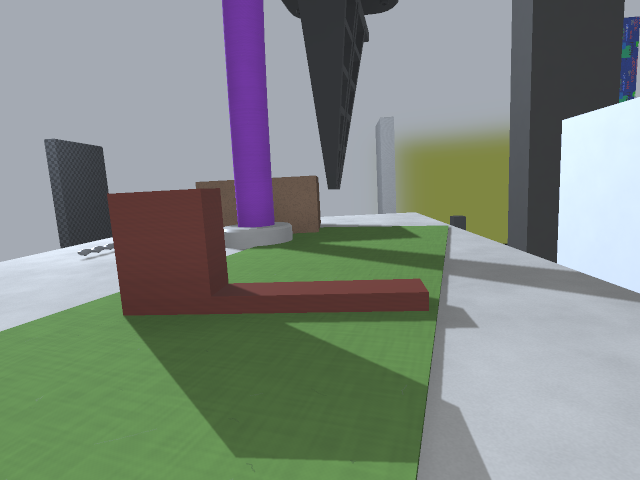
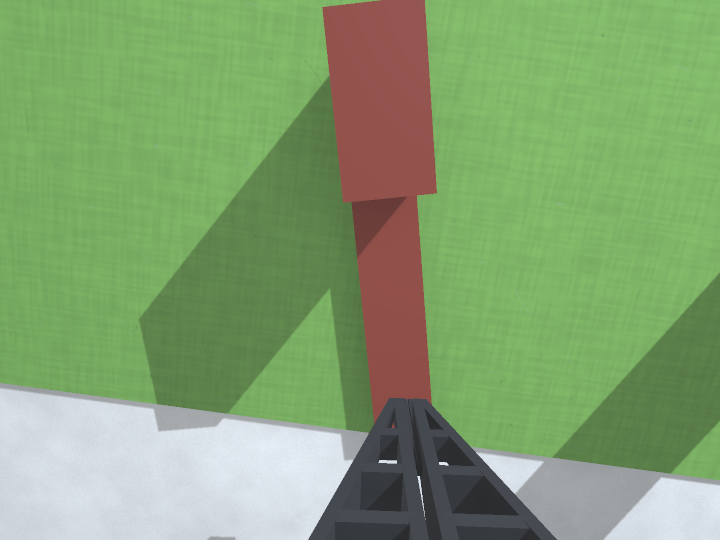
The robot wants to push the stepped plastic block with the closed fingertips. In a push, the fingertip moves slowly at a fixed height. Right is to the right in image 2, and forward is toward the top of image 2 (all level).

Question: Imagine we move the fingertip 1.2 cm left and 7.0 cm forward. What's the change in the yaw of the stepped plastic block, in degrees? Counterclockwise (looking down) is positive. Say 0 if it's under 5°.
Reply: 0

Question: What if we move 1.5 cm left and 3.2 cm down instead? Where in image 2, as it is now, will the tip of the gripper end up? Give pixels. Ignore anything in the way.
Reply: (361, 362)

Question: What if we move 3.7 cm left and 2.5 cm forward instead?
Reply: (289, 331)

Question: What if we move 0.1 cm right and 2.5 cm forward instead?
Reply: (412, 331)

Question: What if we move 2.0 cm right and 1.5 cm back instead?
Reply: (466, 445)

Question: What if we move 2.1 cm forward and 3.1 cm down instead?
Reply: (401, 312)

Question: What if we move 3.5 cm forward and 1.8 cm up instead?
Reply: (416, 317)

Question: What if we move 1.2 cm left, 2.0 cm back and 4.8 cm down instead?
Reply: (369, 389)
